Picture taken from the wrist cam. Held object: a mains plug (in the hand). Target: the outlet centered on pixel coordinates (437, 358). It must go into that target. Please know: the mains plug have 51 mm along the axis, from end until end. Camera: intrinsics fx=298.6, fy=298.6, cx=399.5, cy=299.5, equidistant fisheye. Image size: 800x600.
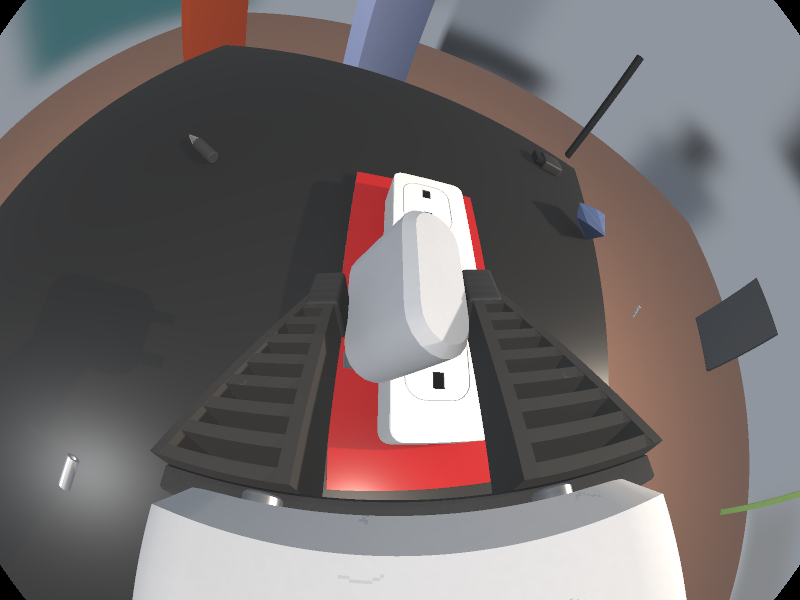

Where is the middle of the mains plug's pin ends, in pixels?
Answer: (349, 333)
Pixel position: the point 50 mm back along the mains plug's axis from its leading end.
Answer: (439, 273)
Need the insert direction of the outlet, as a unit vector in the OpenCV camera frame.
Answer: [-0.27, 0.47, 0.84]
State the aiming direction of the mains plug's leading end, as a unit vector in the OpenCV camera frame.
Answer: [-0.60, 0.39, 0.70]
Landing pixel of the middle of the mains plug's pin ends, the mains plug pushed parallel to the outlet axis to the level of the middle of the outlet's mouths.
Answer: (343, 348)
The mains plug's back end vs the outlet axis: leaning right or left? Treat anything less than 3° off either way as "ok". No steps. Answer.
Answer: Right
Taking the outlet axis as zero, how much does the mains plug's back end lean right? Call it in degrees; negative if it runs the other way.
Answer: +21
